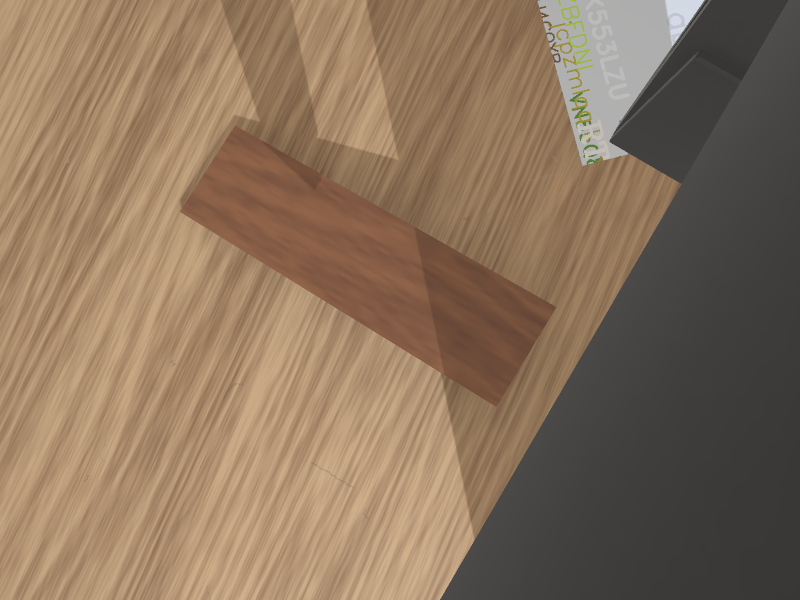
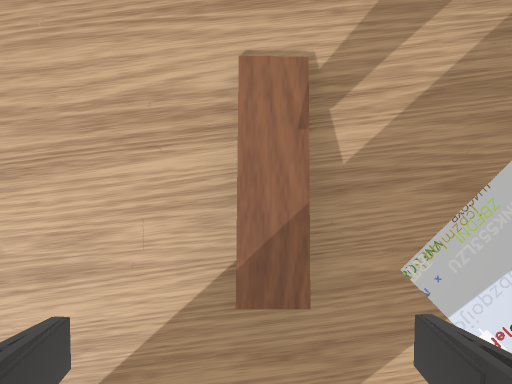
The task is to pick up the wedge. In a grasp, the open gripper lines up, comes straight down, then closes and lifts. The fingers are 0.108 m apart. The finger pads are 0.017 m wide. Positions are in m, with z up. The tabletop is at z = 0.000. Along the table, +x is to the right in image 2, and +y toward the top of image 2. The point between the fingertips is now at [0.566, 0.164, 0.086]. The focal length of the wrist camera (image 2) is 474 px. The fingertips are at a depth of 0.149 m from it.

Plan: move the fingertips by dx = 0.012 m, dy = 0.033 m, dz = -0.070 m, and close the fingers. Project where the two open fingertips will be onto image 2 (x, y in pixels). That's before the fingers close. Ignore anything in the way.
[152, 211] and [387, 211]

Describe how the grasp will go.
It's held firmly, and lifts cleanly.
